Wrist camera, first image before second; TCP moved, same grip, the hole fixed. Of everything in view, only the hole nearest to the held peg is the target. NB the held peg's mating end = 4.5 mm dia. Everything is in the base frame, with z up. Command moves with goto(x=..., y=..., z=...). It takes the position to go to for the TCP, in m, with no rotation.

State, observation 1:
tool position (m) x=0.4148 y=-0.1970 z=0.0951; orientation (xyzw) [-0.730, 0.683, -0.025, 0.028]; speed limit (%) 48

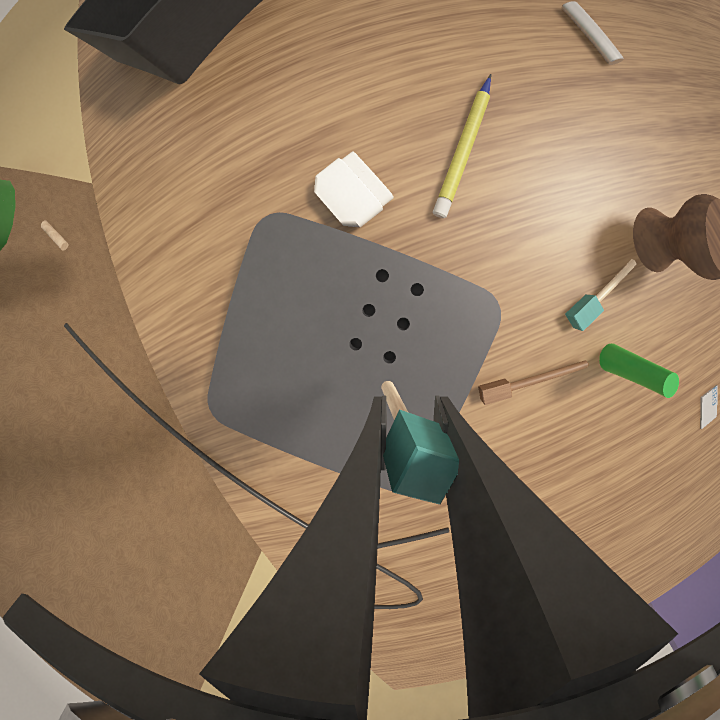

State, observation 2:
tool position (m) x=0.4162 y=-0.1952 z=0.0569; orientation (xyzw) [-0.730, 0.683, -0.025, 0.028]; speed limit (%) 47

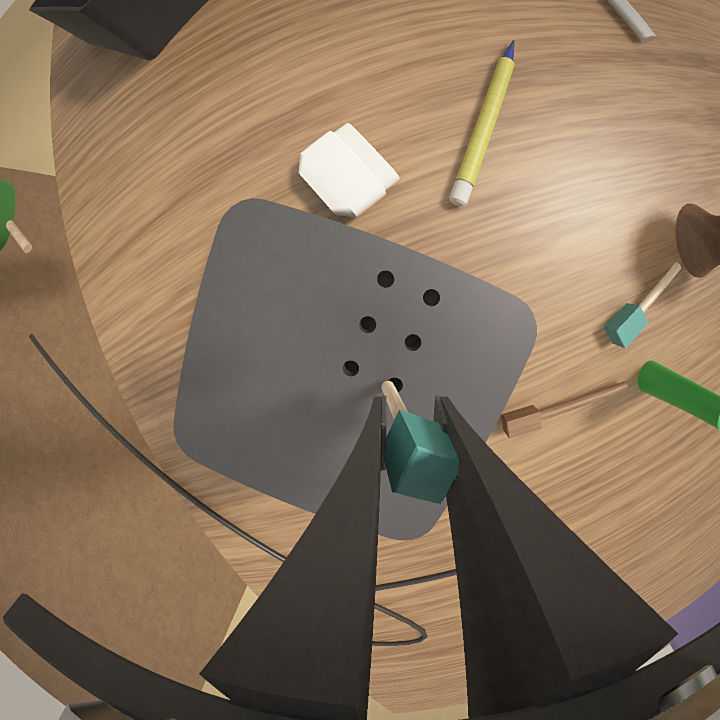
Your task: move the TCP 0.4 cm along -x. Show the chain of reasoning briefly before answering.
Now at x=0.4162 y=-0.1952 z=0.0569
Move by x=-0.0040 y=0.0000 z=0.0000
x: 0.4162 - 0.0040 = 0.4122
y: -0.1952 + 0.0000 = -0.1952
z: 0.0569 + 0.0000 = 0.0569
=> goto(x=0.4122, y=-0.1952, z=0.0569)
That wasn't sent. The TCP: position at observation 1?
x=0.4148 y=-0.1970 z=0.0951
